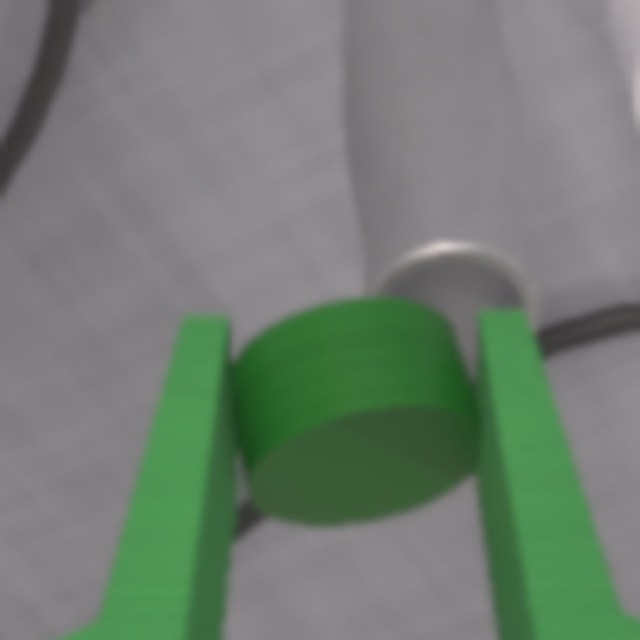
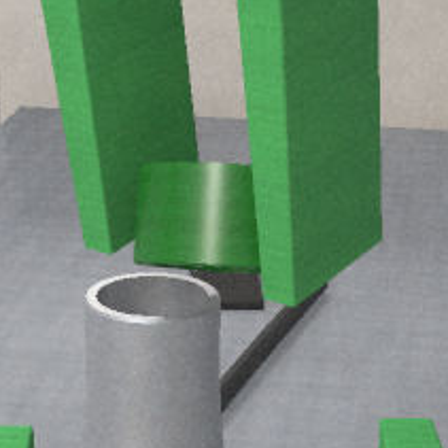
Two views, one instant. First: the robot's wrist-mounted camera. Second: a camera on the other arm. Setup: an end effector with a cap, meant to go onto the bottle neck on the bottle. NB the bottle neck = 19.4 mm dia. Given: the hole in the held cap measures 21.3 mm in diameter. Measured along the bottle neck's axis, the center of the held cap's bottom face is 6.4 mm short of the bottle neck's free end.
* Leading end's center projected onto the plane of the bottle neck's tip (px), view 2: (225, 313)
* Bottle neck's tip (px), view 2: (152, 295)
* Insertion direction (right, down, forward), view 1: [-0.01, -0.54, 0.84]
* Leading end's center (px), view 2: (226, 270)

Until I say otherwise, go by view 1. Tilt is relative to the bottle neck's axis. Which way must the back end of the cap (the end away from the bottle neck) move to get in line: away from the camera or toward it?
Toward it

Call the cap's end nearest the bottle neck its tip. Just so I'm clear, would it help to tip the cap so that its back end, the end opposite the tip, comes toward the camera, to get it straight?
Yes
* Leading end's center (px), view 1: (342, 363)

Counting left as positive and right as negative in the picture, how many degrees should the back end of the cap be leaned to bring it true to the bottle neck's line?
10°
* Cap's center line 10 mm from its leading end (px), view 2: (230, 196)
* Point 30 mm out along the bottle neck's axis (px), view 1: (473, 507)
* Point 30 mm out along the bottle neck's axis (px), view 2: (152, 87)
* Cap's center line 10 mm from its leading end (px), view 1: (362, 442)

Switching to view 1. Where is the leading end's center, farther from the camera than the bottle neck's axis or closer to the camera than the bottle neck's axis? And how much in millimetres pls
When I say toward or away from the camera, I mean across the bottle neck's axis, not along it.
0 mm

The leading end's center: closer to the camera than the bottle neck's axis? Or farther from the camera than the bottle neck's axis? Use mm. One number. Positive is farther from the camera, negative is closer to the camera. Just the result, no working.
0
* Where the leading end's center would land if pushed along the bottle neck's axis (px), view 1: (342, 327)
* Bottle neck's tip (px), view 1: (453, 317)

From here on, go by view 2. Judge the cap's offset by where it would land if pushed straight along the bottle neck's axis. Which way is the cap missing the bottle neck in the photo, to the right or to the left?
It's missing it to the right.
